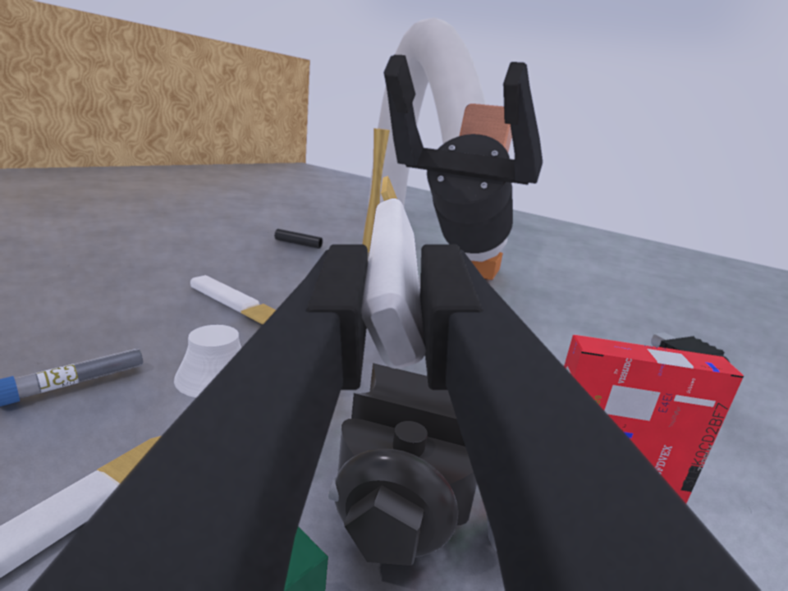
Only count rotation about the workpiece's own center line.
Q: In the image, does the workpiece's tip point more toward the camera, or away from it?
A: away
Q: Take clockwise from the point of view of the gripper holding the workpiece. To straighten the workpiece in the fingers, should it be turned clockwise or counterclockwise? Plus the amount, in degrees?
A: 21° clockwise
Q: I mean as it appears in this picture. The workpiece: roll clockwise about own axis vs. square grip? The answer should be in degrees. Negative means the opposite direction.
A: -21
